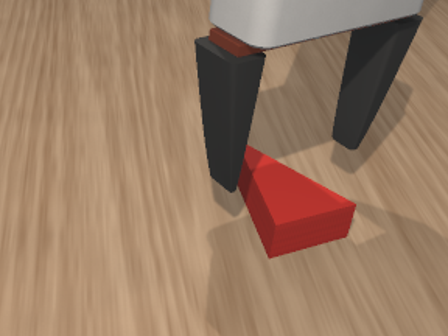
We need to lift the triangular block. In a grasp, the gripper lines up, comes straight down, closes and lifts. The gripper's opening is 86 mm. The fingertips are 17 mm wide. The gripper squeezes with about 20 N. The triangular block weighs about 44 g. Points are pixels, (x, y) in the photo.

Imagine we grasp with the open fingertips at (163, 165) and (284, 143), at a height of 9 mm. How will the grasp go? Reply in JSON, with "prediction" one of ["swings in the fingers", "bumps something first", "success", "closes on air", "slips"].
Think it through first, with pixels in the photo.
Way in: clear.
The fingers overlap it by 13 mm from their tips.
Width at the pads: 2 mm
Once gripped, the pads press on it about 20° from head-on.
Weight: about 44 g
Center of mass: (283, 203), 53 mm horizontally from the middle of where it's gripped
The pads can hold that.
Answer: {"prediction": "success"}
